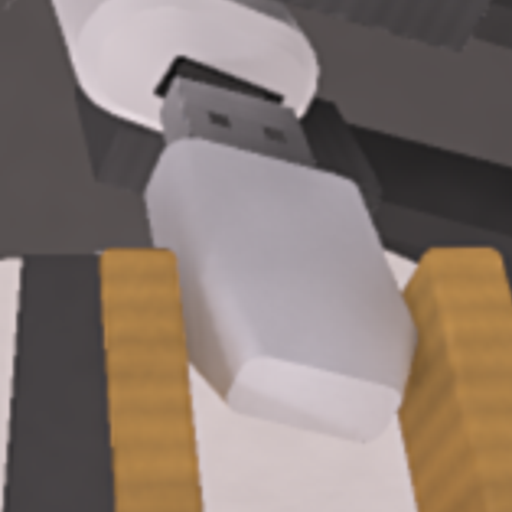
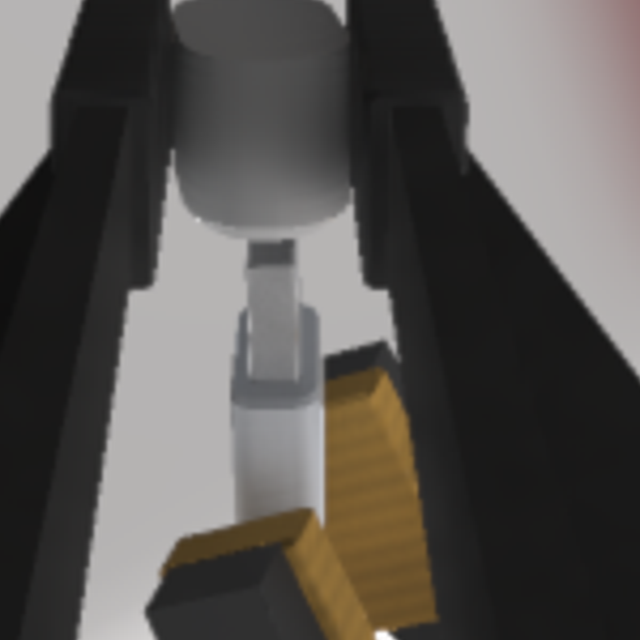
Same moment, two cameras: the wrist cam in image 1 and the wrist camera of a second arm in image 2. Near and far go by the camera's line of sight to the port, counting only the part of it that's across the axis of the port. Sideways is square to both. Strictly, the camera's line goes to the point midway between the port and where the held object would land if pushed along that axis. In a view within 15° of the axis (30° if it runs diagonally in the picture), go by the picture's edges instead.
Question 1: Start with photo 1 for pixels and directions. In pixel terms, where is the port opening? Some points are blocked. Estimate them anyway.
(219, 95)
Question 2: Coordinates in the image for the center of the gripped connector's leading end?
(226, 110)
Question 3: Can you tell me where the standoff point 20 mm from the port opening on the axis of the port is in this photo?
(287, 236)
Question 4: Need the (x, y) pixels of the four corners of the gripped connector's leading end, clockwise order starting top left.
(175, 74), (295, 107), (276, 145), (157, 113)
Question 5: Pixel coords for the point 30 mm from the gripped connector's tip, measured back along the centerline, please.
(298, 350)
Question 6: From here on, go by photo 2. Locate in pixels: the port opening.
(273, 205)
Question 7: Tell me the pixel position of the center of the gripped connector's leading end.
(272, 232)
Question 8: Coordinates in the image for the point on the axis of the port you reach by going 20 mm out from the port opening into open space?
(274, 410)
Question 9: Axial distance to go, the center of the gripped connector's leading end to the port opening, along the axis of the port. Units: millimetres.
2.7 mm
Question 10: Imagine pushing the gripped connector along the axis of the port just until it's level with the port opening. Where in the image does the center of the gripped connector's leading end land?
(272, 205)
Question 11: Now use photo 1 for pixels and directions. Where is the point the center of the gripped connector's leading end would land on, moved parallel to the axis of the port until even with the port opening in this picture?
(218, 93)
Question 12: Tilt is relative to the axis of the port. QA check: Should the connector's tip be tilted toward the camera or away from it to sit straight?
The tip should be tilted 3° toward the camera.
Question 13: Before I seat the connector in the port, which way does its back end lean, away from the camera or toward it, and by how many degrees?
Toward the camera, by 3 degrees.
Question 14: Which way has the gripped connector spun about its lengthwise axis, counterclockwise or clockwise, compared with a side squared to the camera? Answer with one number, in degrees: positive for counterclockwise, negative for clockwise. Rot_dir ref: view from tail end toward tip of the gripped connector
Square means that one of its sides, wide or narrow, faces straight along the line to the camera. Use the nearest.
-36
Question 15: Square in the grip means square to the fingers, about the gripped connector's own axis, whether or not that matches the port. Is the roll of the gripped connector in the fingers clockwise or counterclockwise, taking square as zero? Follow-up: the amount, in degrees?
clockwise, 17 deg
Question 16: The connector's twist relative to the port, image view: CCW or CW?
CCW
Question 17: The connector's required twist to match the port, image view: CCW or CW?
CW
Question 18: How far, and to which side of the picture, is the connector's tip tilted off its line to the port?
5° to the right
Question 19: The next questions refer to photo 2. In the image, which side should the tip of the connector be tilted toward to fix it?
Right
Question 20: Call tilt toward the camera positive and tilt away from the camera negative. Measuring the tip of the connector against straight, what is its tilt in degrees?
+6°
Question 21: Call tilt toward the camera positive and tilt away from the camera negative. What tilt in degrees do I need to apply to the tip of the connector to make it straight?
-6°
